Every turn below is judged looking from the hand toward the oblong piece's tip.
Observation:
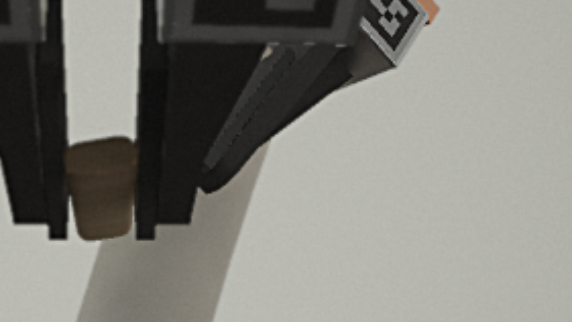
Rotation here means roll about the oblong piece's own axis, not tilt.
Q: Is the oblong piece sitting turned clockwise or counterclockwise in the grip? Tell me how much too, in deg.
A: counterclockwise, 10 degrees
